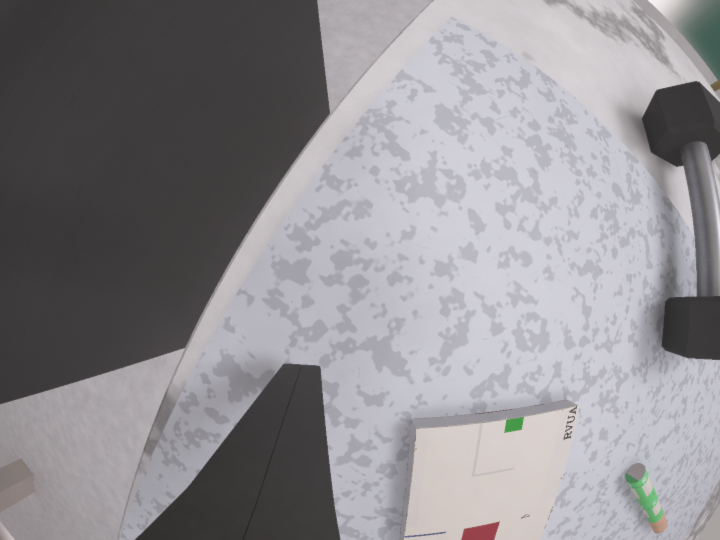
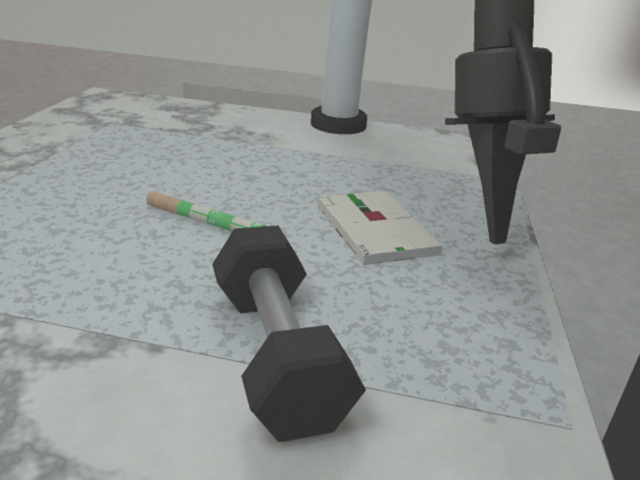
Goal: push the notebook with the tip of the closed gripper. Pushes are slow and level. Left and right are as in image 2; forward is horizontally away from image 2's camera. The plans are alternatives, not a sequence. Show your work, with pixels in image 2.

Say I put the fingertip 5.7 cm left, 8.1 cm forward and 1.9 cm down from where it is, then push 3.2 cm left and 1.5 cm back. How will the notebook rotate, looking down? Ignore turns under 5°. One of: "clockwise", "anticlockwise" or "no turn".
Center of mass: [375, 224]
Path: [423, 218] to [395, 223]
Looking along the push, its line passes 0.2 cm left of the center of mass.
That leaves almost no lever to turn it.
Answer: no turn

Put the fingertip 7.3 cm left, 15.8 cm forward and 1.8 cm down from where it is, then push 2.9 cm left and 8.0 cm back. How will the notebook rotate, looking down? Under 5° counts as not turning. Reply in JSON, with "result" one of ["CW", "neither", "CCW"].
Center of mass: [375, 224]
Path: [400, 188] to [382, 216]
Looking along the push, its line passes 0.2 cm left of the center of mass.
The fingertip meets that side 50° from head-on, so it slides along it, and the force ends up right of the center of mass.
That turns it counterclockwise.
Answer: {"result": "CCW"}

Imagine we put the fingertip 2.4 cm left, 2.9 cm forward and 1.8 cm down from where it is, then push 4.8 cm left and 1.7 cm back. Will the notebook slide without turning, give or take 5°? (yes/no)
Center of mass: [375, 224]
Path: [463, 243] to [419, 249]
Looking along the push, its line passes 5.7 cm left of the center of mass.
Pushing on the left turns it clockwise.
Answer: no

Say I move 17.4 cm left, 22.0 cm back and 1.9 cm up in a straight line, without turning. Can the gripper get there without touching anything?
Path of the gripper's tip: [497, 243] to [319, 376]
Height above the table: 2.3 cm to 4.2 cm
After 24.5 cm, a finger hits the dumbbell at [343, 349].
Answer: No.

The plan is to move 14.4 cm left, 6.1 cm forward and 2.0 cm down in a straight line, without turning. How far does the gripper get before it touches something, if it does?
Path of the gripper's tip: [497, 243] to [345, 223]
Height above the table: 2.3 cm to 0.3 cm
After 8.5 cm, a finger hits the notebook at [409, 231].
Answer: About 8.5 cm

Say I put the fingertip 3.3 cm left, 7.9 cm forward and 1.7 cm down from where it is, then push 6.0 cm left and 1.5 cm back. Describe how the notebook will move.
Center of mass: [375, 224]
Path: [445, 219] to [392, 222]
Looking along the push, its line passes 0.1 cm right of the center of mass.
That leaves almost no lever to turn it.
Answer: It slides along with almost no turn.
